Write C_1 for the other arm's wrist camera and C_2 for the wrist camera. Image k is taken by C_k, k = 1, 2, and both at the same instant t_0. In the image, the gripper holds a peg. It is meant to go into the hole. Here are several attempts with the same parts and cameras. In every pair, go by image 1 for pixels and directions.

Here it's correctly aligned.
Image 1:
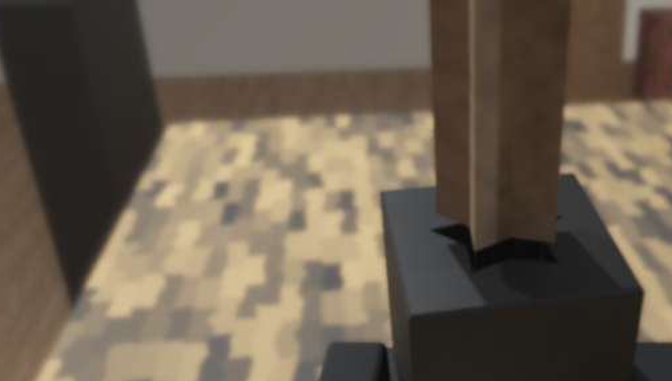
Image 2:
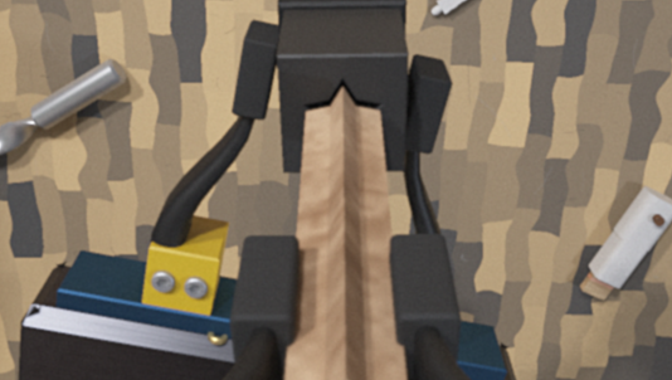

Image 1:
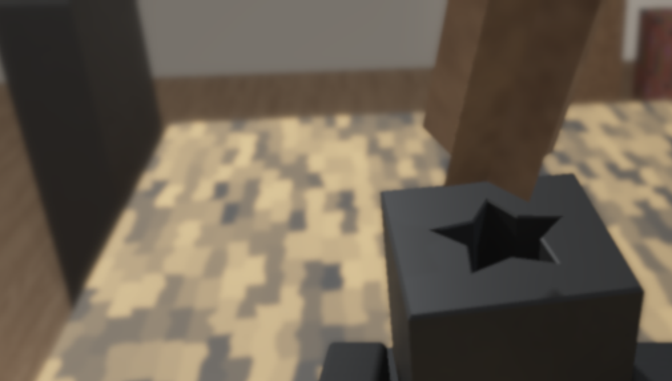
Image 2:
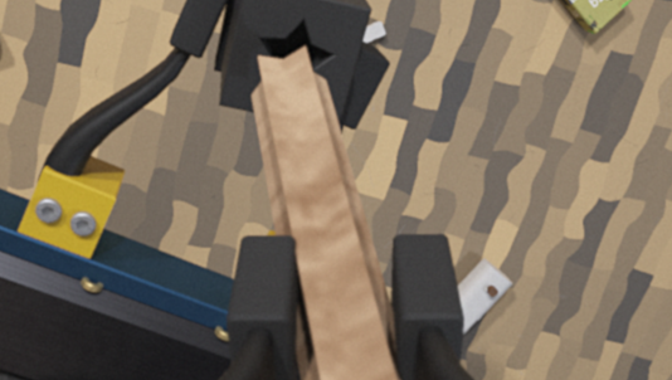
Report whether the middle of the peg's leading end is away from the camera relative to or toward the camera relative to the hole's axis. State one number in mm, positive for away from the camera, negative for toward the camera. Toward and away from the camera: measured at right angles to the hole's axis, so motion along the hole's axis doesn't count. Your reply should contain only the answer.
-1.2
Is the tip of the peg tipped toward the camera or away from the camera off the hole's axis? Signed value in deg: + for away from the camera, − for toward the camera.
14
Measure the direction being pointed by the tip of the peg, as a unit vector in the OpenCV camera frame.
[-0.23, 0.60, 0.77]

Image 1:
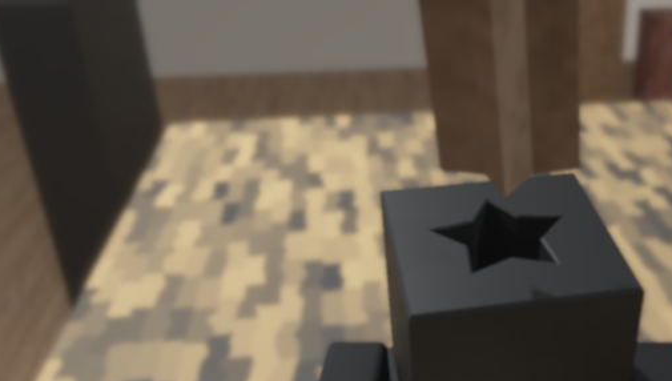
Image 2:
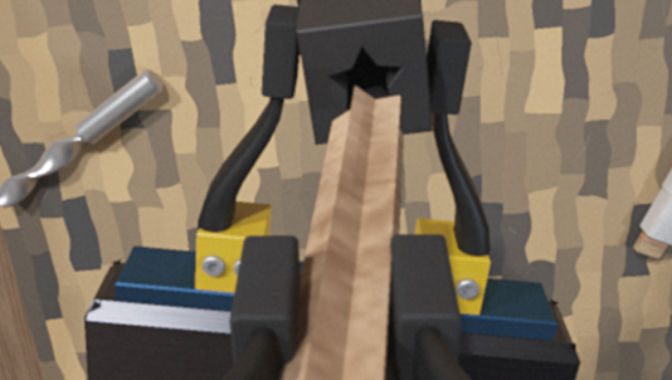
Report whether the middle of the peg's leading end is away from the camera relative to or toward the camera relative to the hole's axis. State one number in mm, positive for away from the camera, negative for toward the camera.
-2.4
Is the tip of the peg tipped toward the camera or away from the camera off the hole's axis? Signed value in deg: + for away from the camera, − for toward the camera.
2
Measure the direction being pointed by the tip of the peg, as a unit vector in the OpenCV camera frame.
[0.07, 0.76, 0.64]
